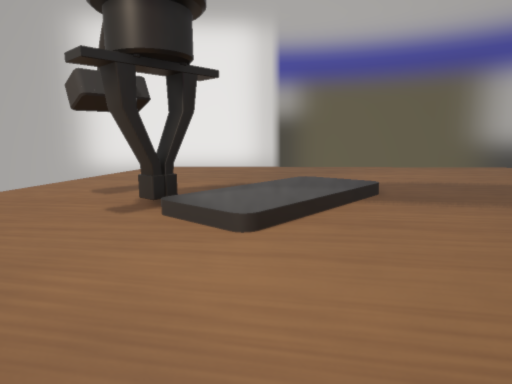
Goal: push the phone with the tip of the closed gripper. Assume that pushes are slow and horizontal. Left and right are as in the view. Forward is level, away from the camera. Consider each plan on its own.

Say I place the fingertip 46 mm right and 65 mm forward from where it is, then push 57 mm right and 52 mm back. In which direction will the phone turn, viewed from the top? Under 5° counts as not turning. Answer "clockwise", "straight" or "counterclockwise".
clockwise

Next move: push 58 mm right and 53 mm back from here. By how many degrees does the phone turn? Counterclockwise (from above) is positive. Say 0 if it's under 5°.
32
